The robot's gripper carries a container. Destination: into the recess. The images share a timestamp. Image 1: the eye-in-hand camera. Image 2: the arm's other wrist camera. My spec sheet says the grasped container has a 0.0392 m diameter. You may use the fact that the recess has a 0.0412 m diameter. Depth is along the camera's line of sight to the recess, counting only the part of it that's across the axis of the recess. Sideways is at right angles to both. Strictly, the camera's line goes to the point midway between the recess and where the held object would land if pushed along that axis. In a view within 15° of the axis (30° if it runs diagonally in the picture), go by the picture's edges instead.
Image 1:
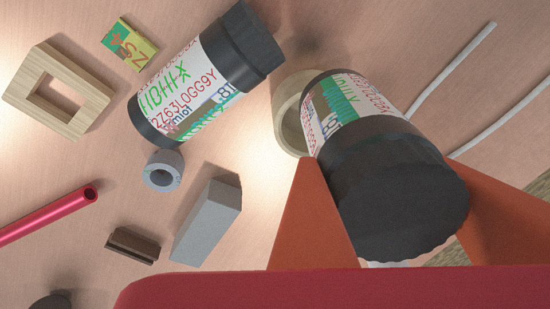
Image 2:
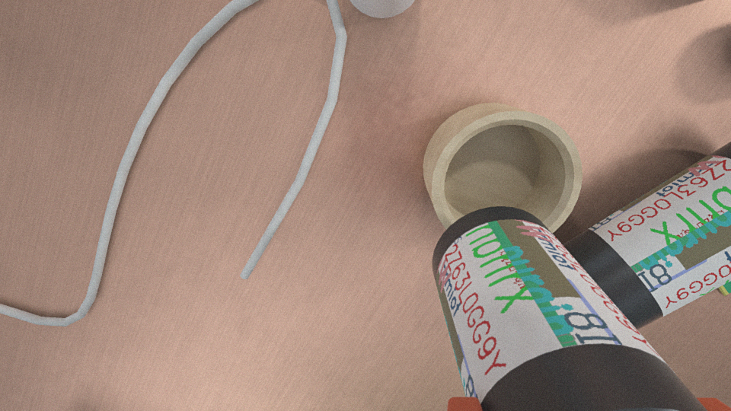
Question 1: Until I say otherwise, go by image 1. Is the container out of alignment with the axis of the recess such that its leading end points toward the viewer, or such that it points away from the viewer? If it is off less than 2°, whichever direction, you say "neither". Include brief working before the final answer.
Leading end at (335, 104)
50 mm back along its center line: (363, 153)
If it were straight, that would be at (365, 162)
The difference has a component of 9.4 px toward the viewer
At about 1.96 px/mm, that's 9.4 / 1.96 = 4.8 mm
Its rear end leans asin(4.8 / 50) = 6° that way, so its leading end points away from the viewer
Final answer: Away

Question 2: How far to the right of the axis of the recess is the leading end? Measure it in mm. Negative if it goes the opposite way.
14.6

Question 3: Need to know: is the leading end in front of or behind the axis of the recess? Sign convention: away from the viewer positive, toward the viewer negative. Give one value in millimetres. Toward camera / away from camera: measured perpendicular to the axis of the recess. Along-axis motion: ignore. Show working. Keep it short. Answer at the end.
Image 1: leading end at (335, 104), recess at (315, 127)
Image 2: leading end at (490, 257), recess at (505, 186)
Let g be the gap along the axis, d the offset away from image 1's camera, and s the offset to the right in image 1
s ≈ 14.6 mm
In image 1 it looks -7.7 mm out along the axis: 0.54 g + 0.84 d - 0.06 s = -7.7
In image 2 it looks 13.7 mm out along the axis: 0.41 g - 0.85 d - 0.34 s = 13.7
Solving: g = 12.3 mm, d = -16.0 mm
Final answer: -16.0

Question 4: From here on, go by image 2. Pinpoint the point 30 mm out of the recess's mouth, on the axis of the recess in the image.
(539, 218)

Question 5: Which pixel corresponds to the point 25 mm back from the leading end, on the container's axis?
(516, 306)

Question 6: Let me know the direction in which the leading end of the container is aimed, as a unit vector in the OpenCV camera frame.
[0.01, -0.42, 0.91]

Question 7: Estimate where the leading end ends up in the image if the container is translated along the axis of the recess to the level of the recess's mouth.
(481, 241)

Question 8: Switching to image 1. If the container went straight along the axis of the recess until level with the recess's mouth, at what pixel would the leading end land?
(330, 94)

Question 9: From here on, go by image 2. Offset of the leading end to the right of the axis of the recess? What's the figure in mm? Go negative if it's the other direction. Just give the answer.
-6.1

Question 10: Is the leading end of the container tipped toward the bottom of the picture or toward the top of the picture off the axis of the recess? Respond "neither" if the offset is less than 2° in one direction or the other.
Up

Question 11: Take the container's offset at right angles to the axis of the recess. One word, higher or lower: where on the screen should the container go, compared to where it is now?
higher

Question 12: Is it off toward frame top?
No
